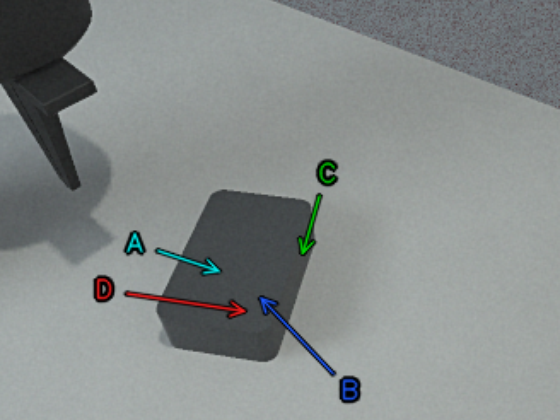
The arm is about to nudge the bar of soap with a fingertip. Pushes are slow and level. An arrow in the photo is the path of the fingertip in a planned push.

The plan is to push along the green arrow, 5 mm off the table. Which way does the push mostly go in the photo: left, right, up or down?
down

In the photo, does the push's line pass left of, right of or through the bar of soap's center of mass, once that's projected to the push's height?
Right of it

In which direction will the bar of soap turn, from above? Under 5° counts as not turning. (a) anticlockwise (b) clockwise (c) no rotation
b
